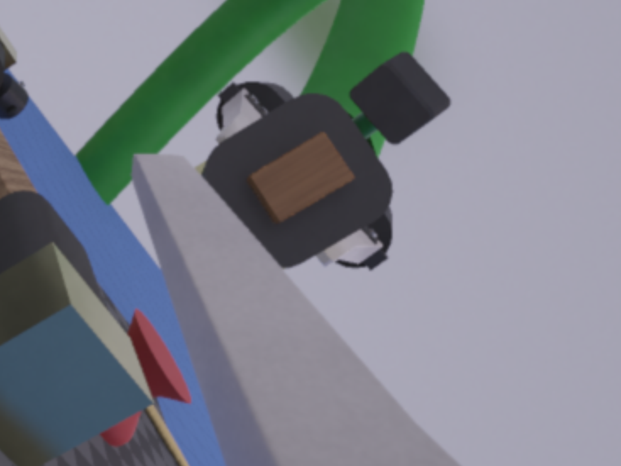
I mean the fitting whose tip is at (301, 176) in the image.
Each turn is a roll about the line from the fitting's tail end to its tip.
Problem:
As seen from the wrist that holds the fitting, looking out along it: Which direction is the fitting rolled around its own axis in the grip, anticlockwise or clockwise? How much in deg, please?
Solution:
Anticlockwise, 8°
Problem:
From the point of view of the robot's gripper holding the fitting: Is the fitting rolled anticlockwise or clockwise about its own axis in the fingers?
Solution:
Anticlockwise
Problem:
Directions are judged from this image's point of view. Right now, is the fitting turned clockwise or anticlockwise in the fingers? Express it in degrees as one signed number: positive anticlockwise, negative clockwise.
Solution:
-8
